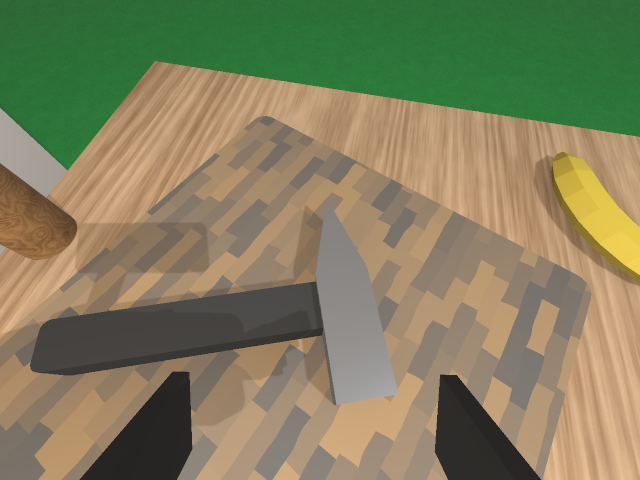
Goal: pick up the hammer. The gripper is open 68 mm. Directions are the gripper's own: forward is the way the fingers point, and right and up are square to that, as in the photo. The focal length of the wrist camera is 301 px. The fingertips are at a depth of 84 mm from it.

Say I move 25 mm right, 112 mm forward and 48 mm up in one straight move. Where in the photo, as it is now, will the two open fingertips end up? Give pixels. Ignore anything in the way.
(303, 217) and (410, 219)

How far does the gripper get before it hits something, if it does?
All the way
